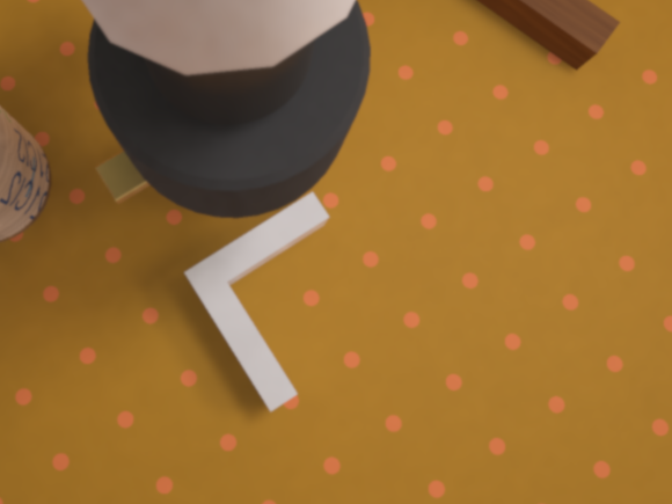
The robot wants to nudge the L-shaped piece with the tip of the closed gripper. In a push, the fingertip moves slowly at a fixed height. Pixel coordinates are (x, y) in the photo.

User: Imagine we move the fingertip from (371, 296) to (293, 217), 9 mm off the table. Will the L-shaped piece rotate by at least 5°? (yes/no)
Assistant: yes
